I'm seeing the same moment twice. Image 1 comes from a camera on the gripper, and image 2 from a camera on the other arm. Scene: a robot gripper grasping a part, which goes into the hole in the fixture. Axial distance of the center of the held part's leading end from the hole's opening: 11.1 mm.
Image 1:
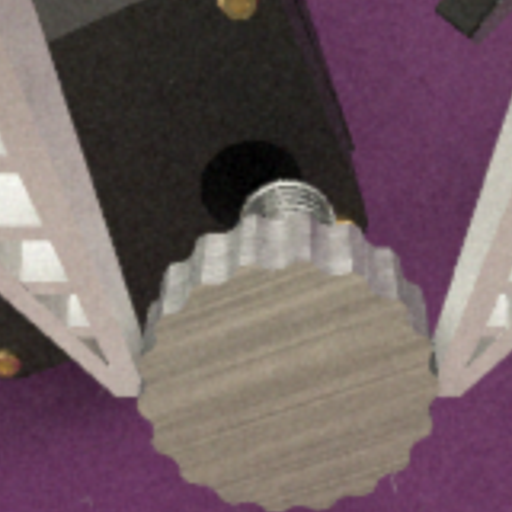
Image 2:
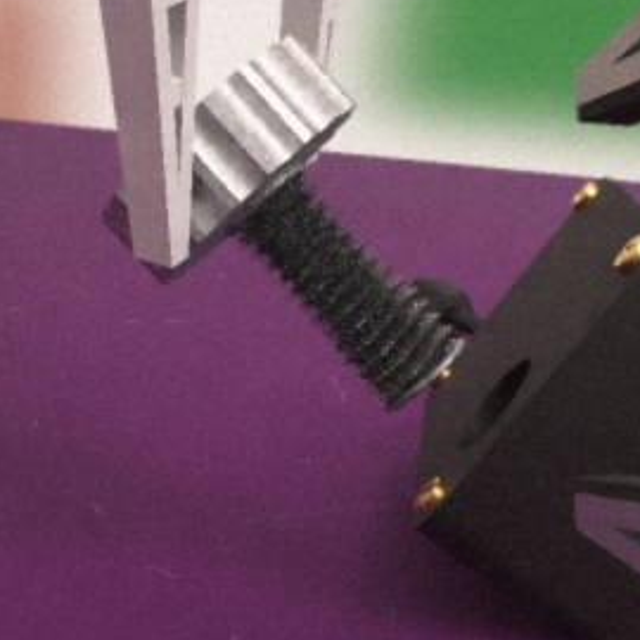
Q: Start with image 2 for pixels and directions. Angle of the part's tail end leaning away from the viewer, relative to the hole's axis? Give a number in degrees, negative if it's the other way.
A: 0

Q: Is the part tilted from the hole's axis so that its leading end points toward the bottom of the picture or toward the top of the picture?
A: down

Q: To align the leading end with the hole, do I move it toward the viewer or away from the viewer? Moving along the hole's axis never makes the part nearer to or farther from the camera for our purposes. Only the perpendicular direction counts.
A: away

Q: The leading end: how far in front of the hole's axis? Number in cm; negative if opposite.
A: 0.4
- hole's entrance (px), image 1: [251, 187]
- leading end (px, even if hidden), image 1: [288, 224]
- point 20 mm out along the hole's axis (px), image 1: [262, 259]
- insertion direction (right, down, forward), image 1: [-0.11, -0.74, 0.67]
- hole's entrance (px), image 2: [493, 405]
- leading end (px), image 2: [426, 378]
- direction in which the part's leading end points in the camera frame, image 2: [0.68, 0.73, 0.06]
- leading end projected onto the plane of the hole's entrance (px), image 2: [486, 423]
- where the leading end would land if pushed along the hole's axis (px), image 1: [280, 186]

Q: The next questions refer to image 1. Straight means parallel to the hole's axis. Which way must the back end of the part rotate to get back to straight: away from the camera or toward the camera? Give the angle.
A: Away from the camera, 10°

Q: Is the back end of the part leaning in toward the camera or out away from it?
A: toward
